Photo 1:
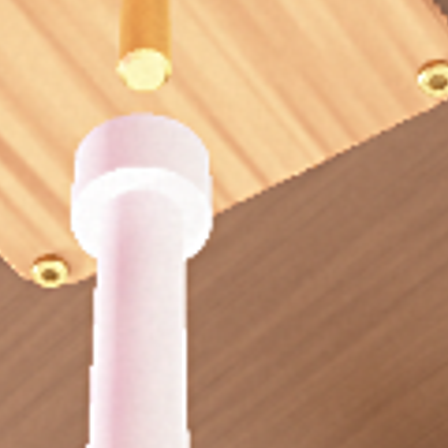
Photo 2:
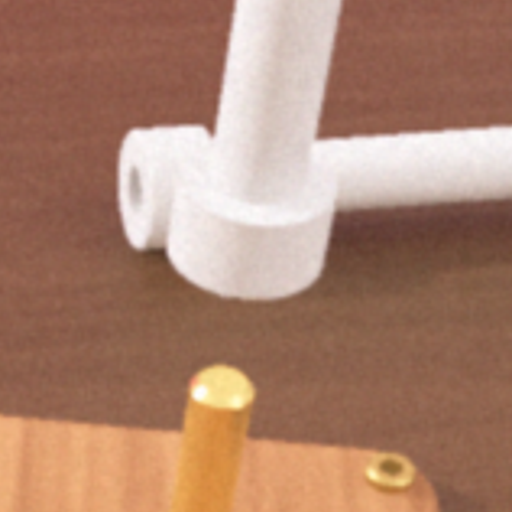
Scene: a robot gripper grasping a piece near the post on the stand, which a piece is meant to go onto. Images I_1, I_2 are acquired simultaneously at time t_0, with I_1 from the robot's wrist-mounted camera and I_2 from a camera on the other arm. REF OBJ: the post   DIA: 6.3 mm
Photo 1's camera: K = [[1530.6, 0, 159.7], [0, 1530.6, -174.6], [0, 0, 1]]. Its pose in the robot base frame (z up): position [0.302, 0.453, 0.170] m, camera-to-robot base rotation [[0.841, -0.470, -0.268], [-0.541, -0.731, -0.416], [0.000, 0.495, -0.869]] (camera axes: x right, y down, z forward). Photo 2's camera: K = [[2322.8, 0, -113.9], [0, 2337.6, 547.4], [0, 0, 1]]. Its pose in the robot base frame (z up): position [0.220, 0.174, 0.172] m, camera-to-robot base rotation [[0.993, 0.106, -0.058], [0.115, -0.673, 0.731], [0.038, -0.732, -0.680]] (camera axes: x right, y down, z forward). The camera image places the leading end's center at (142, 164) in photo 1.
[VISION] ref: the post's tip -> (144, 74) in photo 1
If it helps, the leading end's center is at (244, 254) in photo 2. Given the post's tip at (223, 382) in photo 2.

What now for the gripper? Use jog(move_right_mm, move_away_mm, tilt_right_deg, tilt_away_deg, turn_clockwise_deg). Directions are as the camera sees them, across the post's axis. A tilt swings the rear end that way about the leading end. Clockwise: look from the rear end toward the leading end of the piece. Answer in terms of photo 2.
jog(0.1, 0.0, 0, 0, 0)
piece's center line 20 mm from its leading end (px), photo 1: (140, 304)
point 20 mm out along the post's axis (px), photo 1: (143, 194)
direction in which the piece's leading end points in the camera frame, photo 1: [0.00, -0.49, 0.87]
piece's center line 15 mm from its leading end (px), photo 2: (268, 118)
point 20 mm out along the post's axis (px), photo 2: (252, 214)
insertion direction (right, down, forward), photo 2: [-0.04, 0.73, 0.68]
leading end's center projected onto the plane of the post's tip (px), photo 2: (222, 381)
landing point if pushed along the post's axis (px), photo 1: (143, 74)
